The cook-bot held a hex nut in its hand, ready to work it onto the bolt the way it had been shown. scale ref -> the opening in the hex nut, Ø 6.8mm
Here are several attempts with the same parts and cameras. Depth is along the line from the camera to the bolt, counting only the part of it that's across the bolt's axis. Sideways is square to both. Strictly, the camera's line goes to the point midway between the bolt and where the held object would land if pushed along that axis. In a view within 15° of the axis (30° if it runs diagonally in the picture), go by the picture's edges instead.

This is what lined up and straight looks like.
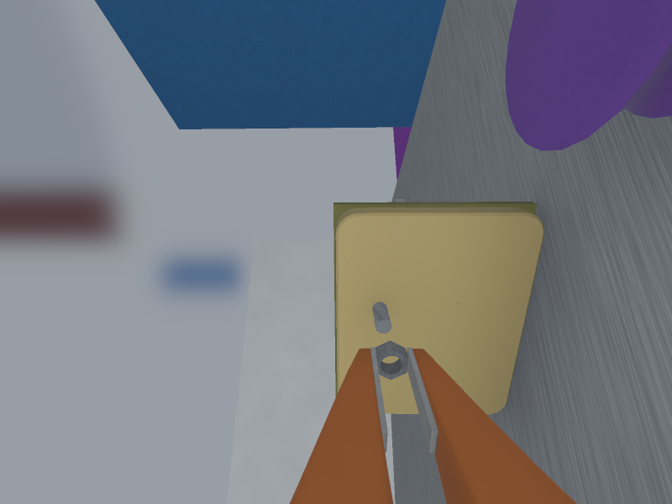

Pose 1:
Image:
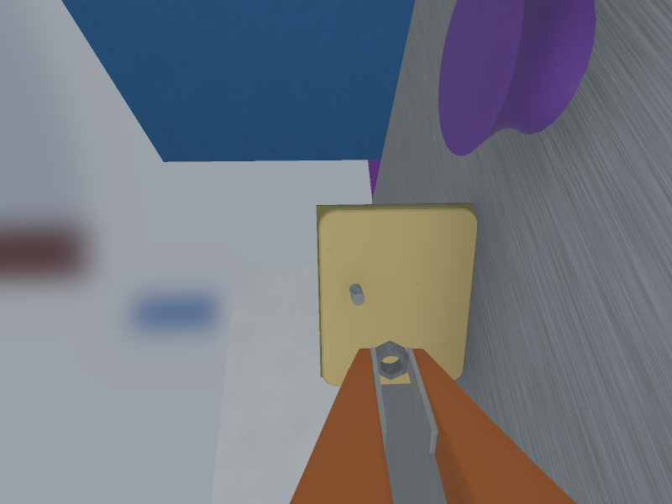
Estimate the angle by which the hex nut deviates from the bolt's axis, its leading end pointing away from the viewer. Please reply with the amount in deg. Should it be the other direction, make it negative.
-4
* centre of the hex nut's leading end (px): [389, 354]
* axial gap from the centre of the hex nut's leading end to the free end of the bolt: 46 mm

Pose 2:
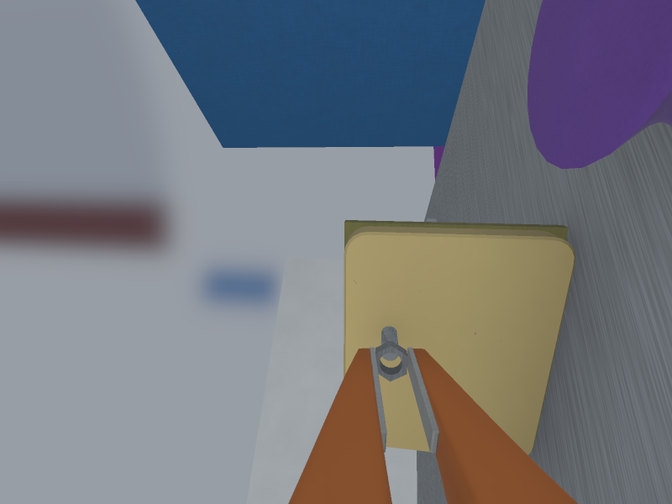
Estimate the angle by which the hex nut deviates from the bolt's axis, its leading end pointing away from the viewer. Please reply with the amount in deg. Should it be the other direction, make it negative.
+13
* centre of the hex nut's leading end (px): [390, 357]
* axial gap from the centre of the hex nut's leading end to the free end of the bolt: 7 mm

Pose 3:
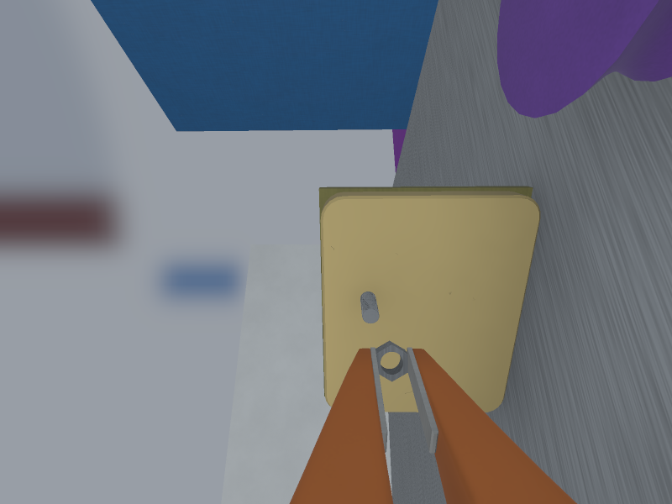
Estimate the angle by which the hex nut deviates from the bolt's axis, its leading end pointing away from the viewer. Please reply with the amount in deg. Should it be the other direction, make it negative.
+20
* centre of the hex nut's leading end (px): [389, 358]
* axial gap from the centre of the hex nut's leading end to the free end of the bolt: 11 mm

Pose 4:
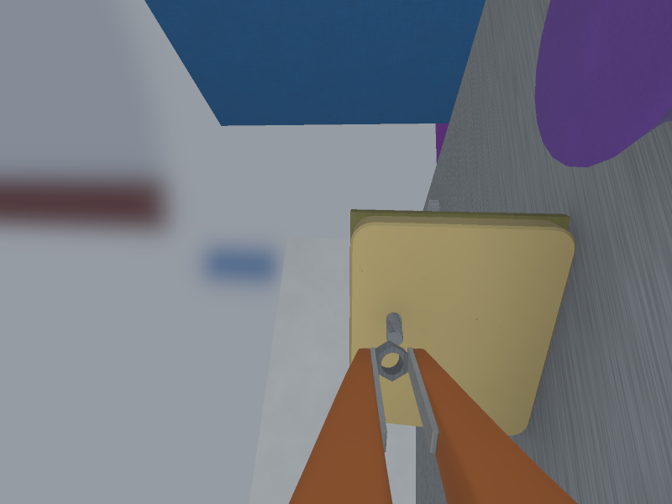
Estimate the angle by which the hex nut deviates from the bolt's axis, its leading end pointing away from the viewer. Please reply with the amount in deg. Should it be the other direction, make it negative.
+16
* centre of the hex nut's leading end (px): [388, 357]
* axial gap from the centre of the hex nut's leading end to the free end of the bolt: 13 mm

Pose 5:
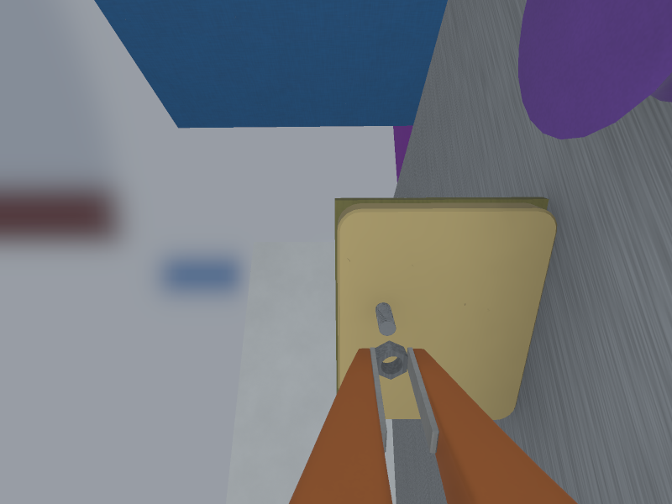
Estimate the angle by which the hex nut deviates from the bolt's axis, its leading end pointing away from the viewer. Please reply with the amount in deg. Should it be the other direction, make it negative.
-3
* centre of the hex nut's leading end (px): [388, 354]
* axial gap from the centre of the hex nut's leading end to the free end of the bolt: 10 mm

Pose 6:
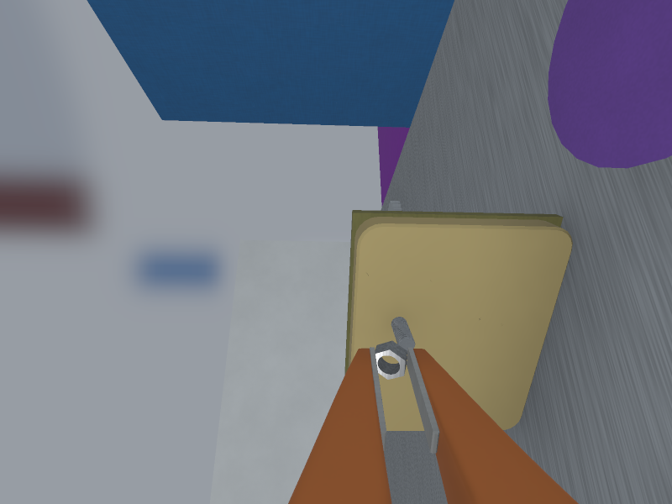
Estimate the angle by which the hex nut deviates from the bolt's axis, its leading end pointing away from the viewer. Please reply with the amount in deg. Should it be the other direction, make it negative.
+7
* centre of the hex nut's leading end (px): [391, 354]
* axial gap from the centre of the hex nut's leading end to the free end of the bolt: 7 mm

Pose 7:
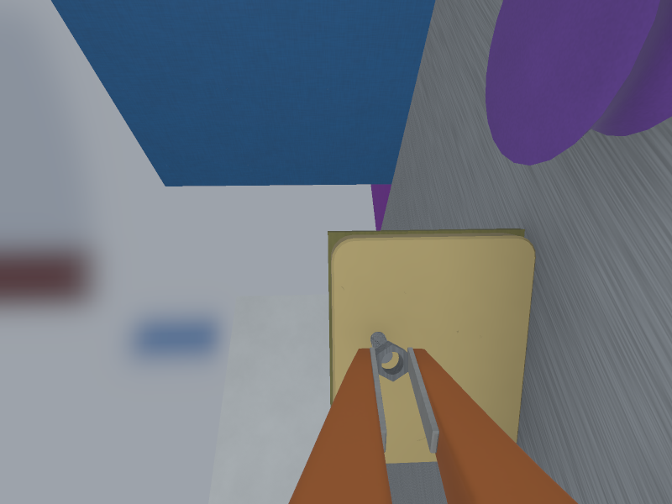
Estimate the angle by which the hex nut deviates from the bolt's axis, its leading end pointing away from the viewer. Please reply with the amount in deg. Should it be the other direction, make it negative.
+9
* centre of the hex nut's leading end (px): [388, 358]
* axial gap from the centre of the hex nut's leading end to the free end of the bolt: 8 mm
